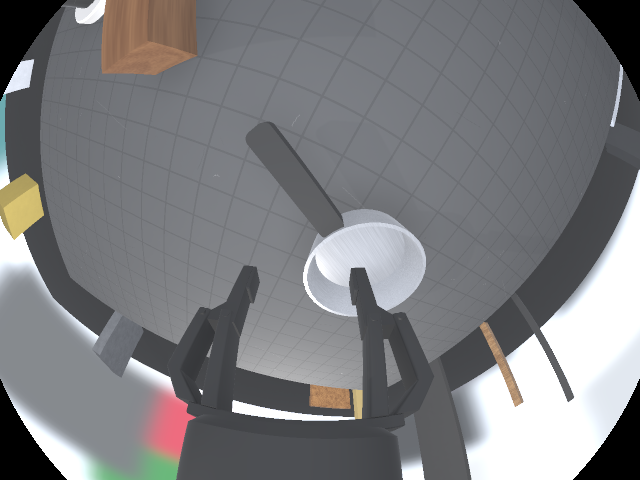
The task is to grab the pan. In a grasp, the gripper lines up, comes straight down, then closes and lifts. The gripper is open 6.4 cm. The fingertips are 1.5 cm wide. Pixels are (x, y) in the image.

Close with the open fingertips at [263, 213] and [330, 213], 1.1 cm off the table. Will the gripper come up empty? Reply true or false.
true
